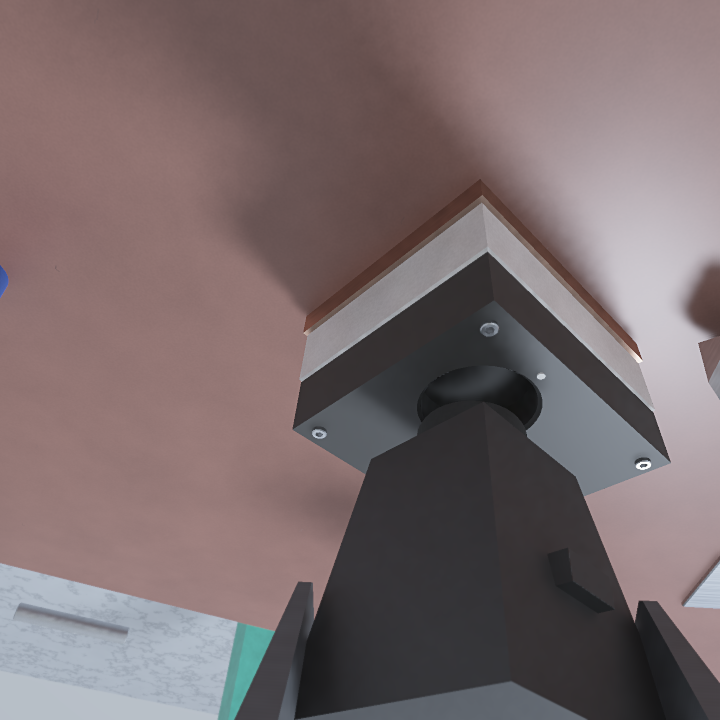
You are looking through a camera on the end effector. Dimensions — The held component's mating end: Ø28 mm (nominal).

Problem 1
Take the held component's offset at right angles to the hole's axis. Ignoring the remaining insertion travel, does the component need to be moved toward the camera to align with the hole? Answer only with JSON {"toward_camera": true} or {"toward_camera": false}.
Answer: {"toward_camera": true}
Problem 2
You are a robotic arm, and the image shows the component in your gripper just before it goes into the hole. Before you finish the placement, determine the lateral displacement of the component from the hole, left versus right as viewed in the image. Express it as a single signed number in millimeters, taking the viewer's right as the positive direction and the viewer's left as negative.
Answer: -3 mm
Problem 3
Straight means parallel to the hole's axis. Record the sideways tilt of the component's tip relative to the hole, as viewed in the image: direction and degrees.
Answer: Right, 2°
